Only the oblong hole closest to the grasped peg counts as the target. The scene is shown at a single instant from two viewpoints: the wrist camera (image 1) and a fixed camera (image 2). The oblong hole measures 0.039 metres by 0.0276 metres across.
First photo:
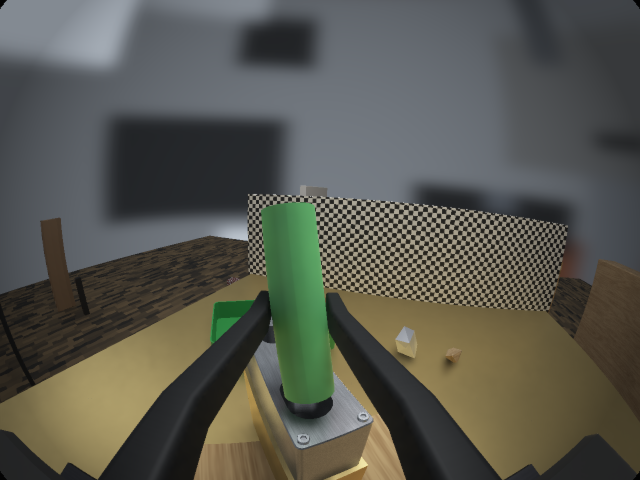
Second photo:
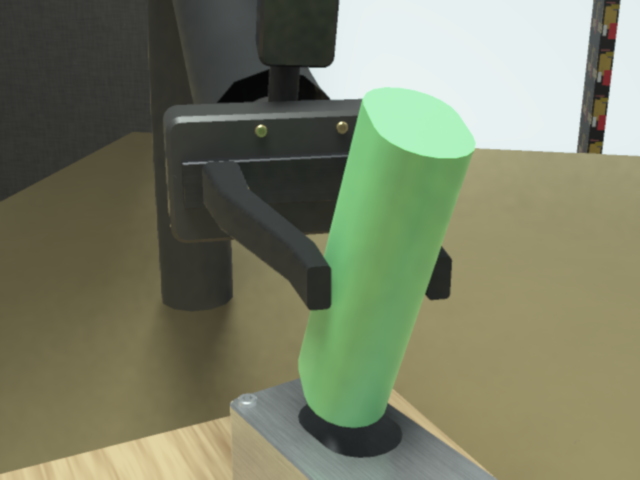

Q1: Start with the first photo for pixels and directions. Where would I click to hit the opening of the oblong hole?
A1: [305, 395]
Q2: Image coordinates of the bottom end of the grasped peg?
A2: [309, 386]
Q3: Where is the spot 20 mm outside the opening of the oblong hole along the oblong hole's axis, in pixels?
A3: [306, 372]
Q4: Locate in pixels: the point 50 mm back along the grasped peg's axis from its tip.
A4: [297, 301]
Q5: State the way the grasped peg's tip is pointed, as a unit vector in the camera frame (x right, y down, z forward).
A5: [0.11, 0.99, -0.08]
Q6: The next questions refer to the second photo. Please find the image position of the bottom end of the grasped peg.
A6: [341, 382]
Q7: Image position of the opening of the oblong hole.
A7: [349, 424]
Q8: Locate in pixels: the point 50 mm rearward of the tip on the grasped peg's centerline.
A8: [376, 261]
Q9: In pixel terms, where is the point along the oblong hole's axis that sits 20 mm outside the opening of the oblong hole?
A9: [350, 370]
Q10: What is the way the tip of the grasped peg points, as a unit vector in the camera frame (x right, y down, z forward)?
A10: [-0.19, 0.81, 0.56]
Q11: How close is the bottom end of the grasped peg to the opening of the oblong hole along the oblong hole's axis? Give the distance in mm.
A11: 13.4 mm
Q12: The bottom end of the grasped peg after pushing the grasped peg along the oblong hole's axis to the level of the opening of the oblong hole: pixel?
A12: [341, 417]
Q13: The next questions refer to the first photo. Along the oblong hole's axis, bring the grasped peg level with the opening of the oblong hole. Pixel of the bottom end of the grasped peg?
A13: [308, 400]
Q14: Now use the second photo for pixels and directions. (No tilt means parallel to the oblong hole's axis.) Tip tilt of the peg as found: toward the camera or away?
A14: As found, the tip is tilted 15° away from the camera.
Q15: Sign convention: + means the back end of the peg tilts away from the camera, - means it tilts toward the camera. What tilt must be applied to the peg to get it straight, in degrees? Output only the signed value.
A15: +15
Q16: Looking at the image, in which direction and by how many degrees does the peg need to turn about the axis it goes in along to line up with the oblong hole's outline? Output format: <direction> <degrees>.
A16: counterclockwise 22
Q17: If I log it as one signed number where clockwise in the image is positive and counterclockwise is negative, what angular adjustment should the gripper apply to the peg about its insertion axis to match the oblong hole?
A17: -22°
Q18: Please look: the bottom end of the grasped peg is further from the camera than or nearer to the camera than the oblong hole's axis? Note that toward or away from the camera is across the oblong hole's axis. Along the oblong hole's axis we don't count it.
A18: further
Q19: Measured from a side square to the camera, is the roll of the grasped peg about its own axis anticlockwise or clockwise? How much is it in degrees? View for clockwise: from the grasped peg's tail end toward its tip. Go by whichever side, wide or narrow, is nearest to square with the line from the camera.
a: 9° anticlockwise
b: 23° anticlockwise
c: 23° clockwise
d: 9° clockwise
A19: b
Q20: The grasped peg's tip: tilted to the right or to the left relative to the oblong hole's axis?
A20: left
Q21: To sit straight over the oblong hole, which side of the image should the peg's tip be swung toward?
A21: Right
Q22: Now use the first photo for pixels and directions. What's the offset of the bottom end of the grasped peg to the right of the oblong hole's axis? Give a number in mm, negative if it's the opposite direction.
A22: 1.9
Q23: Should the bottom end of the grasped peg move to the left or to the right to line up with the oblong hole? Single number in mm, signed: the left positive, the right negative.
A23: 1.9
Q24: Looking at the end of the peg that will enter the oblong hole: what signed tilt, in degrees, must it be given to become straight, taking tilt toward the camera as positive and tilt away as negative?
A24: -17°
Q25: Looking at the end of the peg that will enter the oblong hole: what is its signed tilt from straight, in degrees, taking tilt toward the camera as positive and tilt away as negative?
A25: 17°
